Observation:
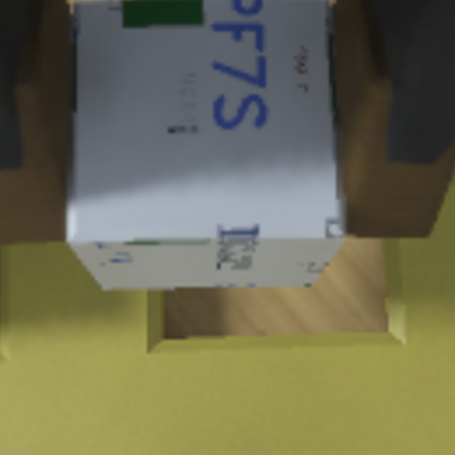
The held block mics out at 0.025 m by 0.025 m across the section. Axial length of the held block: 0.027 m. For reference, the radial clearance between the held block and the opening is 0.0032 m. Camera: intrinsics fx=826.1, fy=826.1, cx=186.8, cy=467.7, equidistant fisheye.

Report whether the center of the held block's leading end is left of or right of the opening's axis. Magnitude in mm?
6.6 mm left
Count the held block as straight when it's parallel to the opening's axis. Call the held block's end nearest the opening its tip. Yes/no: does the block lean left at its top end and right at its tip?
no
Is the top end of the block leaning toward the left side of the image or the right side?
Right side
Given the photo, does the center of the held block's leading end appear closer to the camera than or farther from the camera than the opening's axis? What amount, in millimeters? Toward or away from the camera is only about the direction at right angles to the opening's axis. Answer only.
2.3 mm farther
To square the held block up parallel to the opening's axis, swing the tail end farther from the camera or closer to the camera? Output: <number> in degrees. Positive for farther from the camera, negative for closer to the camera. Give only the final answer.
5
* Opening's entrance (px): (270, 222)
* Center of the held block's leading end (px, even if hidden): (205, 189)
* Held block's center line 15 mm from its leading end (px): (204, 149)
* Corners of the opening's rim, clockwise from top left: (157, 128), (375, 116), (390, 330), (161, 338)
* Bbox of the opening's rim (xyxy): [157, 116, 390, 338]
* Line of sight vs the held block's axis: 17 deg
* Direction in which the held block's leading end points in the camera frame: [0.03, -0.05, 1.00]
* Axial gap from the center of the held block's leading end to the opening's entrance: 14.4 mm
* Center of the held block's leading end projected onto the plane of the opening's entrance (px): (220, 222)
